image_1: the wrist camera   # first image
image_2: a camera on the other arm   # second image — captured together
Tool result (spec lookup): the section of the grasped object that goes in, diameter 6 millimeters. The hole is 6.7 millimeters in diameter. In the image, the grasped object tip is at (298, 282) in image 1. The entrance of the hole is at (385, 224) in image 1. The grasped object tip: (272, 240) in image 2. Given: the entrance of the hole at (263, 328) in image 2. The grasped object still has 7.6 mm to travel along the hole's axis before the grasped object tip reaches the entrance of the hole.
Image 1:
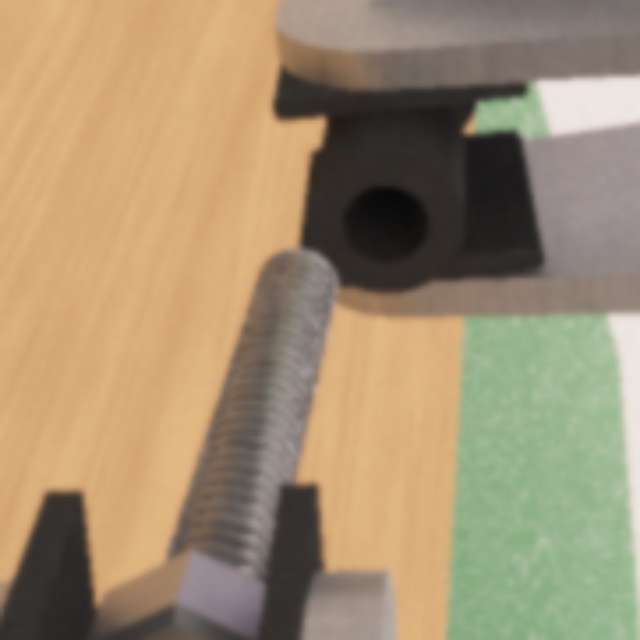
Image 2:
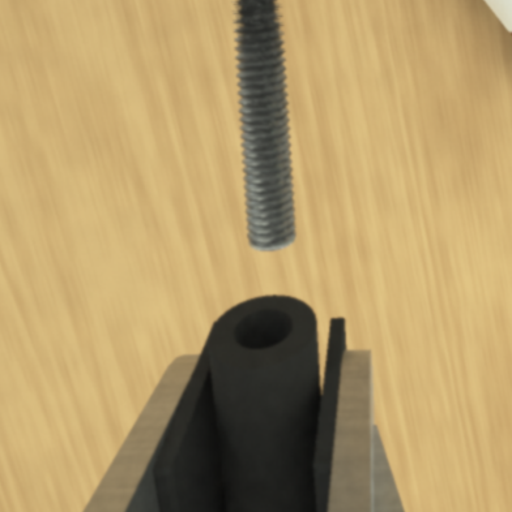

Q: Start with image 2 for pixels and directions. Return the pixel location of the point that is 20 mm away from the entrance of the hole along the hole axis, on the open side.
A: (250, 163)
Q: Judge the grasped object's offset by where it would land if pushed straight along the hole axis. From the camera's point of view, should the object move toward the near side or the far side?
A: Toward the near side.
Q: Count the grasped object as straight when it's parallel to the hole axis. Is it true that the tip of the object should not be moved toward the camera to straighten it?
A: Yes
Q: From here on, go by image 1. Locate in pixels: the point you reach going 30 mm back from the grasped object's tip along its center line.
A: (204, 621)
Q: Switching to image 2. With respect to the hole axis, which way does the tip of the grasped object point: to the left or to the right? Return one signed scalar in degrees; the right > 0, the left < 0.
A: -1
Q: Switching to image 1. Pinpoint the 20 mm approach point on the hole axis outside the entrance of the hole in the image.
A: (369, 394)
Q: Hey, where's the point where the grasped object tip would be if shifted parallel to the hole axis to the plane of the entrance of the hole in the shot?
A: (309, 225)
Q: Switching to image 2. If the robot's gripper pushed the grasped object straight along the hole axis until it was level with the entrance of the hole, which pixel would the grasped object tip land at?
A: (276, 295)
